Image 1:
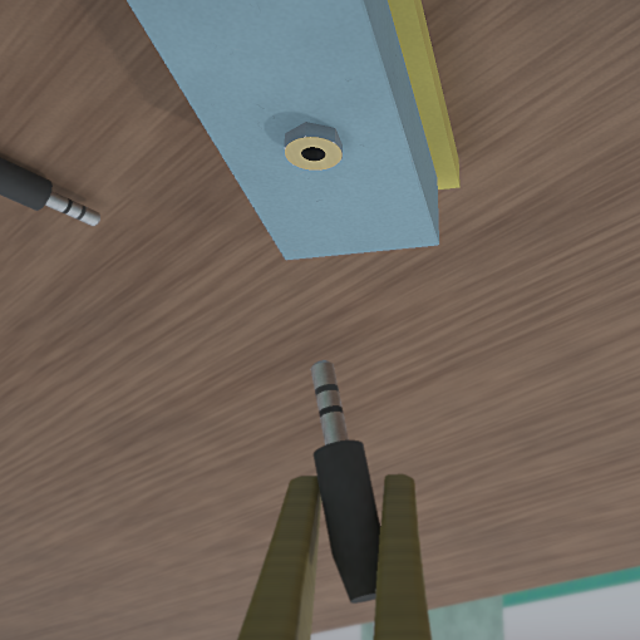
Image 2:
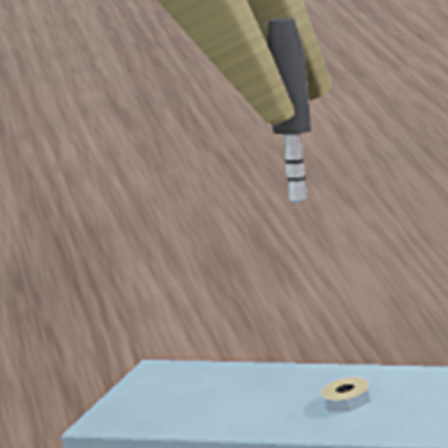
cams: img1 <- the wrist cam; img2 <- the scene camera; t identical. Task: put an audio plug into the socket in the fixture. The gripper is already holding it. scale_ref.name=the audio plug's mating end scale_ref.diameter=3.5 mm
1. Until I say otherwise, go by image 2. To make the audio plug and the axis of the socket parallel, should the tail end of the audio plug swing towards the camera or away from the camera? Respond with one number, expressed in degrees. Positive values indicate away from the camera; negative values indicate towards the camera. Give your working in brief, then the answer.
If it were straight, the audio plug would be seen about 69° from end-on
It's seen about 78° from end-on
Its tail end leans 78 - 69 = 9° away from the camera, so its tip points towards the camera
So: -9

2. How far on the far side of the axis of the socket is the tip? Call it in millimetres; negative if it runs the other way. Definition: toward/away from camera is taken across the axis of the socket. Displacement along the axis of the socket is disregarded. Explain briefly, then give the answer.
Image 2: tip at (298, 201), socket at (345, 388)
Image 1: tip at (321, 363), socket at (313, 153)
Let g be the gap along the axis, d the offset away from image 2's camera, and s the offset to the right in image 2
s ≈ -0.7 mm
In image 2 it looks 38.4 mm out along the axis: 0.9 g + 0.45 d = 38.4
In image 1 it looks 31.4 mm out along the axis: 0.82 g - 0.42 d + 0.39 s = 31.4
Solving: g = 40.7 mm, d = 4.0 mm
So: 4.0

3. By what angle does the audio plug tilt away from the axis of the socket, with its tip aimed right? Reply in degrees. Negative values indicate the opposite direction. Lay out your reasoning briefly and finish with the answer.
Tip at (298, 201)
30 mm back along its center line: (284, 50)
If it were straight, that would be at (265, 57)
The difference has a component of 20.2 px right
At about 5.34 px/mm, that's 20.2 / 5.34 = 3.8 mm
Its tail end leans asin(3.8 / 30) = 7° that way, so its tip points left
So: -7
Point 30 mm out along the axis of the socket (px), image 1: (307, 309)
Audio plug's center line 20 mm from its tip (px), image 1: (346, 488)
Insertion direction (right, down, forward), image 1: [-0.03, -0.90, 0.43]
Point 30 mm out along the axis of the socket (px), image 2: (315, 257)
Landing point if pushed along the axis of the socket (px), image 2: (339, 380)
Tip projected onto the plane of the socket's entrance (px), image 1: (327, 142)

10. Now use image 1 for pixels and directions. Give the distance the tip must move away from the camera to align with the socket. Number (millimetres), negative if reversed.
3.5

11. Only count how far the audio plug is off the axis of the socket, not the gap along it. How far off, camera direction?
3.5 mm too close to the camera.
